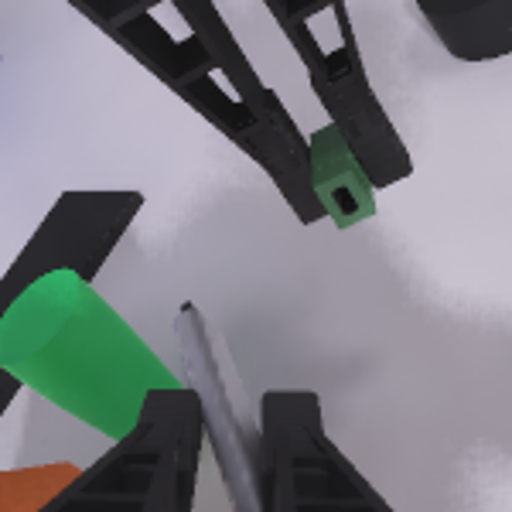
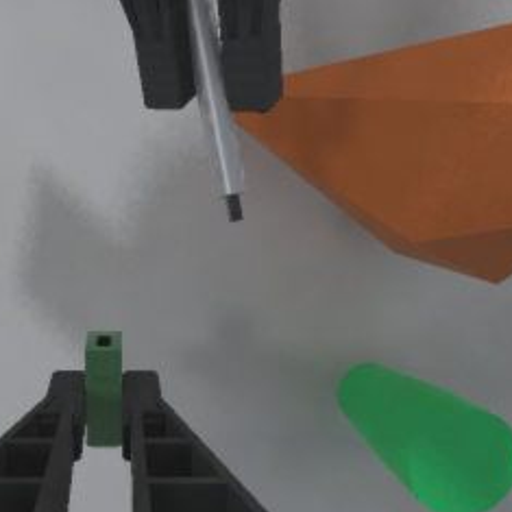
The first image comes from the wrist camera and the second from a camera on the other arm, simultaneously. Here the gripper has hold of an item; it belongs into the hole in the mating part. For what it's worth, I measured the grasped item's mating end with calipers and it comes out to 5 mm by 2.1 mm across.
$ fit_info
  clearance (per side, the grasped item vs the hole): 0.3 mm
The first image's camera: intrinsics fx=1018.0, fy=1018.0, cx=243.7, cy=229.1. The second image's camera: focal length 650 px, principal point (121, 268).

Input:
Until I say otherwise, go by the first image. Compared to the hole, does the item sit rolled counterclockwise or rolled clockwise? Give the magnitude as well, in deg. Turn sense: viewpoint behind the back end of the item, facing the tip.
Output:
Hard to tell from this view: somewhere between 27° clockwise and 8° counterclockwise. A closer look or another angle would help.
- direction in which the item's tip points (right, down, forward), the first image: [-0.27, -0.61, 0.74]
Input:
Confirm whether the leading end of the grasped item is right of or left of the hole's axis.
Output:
left
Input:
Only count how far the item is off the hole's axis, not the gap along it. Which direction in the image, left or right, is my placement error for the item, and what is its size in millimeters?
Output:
Left, 27.2 mm
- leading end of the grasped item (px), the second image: (236, 221)
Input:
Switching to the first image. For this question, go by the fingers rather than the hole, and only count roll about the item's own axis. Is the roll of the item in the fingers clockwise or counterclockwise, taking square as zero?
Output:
counterclockwise
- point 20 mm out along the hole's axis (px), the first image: (352, 258)
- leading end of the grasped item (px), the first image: (191, 310)
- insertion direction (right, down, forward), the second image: [0.00, 0.96, 0.29]
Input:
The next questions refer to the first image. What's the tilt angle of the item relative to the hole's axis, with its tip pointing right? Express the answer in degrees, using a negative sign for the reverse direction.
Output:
-17
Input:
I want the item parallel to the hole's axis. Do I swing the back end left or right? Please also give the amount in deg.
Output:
left, 17°
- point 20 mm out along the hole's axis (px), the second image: (103, 253)
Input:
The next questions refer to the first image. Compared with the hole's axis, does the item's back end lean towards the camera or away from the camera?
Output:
away
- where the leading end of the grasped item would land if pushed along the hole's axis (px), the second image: (229, 359)
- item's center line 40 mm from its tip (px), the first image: (259, 504)
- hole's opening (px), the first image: (345, 200)
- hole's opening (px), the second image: (104, 341)
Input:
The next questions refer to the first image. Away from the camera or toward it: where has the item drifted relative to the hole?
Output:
Away from it
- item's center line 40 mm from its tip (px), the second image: (198, 15)
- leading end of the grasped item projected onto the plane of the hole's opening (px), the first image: (201, 221)
